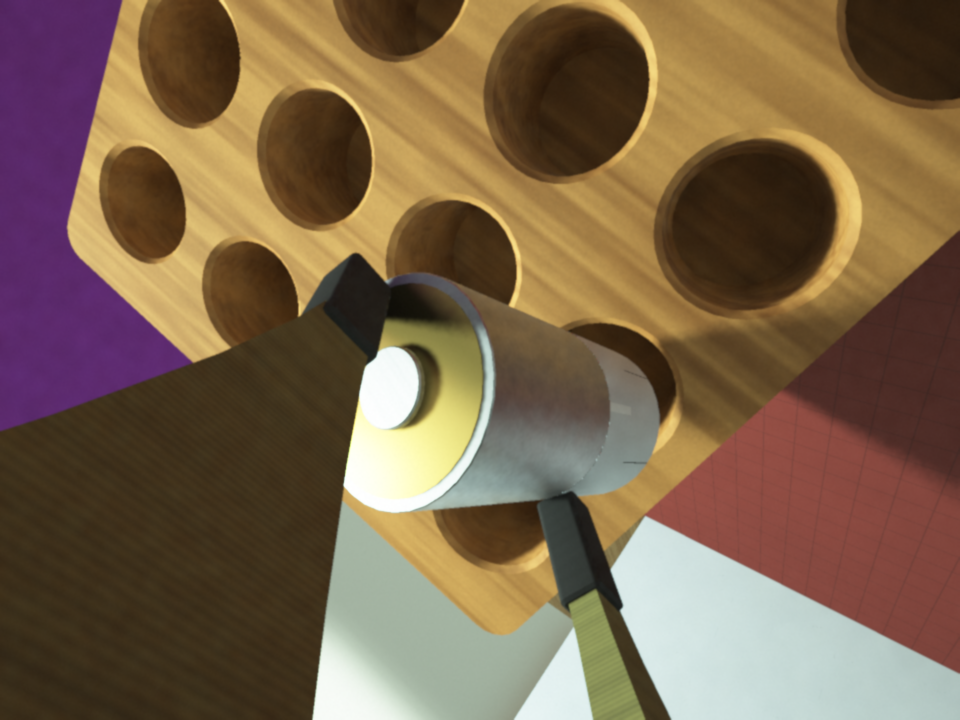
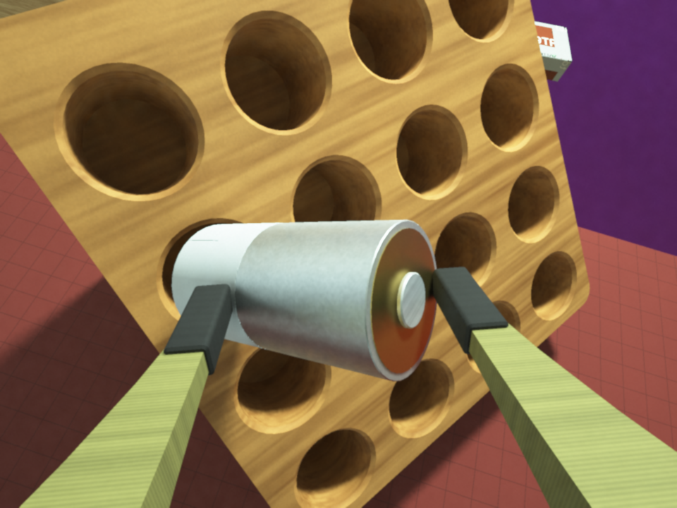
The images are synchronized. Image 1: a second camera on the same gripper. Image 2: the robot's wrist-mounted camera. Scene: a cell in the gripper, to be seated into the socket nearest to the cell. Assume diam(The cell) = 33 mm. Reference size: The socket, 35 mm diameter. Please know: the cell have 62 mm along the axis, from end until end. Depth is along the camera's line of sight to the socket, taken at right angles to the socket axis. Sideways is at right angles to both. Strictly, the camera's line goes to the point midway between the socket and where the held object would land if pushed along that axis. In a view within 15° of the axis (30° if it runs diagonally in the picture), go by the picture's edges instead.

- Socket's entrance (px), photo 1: (600, 394)
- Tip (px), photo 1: (586, 419)
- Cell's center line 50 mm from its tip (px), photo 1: (445, 396)
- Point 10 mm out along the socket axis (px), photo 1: (592, 407)
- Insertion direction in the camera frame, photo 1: [0.37, -0.26, 0.89]
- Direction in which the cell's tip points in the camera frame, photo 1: [0.59, 0.16, 0.79]
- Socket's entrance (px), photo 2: (220, 275)
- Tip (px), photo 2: (222, 279)
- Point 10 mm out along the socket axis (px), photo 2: (225, 282)
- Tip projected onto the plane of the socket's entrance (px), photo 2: (215, 271)
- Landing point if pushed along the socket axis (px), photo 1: (597, 401)

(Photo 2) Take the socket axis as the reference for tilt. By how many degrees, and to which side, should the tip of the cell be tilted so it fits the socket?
27.4° to the right

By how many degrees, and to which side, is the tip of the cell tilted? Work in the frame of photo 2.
27.4° to the left

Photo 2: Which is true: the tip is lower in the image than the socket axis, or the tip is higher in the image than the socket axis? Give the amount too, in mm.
Higher, 2 mm

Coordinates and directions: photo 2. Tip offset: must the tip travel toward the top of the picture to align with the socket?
No

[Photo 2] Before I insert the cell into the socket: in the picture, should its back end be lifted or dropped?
Dropped

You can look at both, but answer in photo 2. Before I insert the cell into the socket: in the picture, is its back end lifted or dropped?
Lifted

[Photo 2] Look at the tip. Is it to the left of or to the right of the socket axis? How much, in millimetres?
Left, 1 mm

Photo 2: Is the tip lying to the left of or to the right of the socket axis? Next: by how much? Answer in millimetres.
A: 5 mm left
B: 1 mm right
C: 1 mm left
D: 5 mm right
C

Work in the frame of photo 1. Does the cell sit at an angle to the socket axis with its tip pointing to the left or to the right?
Right

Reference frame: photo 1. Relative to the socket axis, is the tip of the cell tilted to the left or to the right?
Right
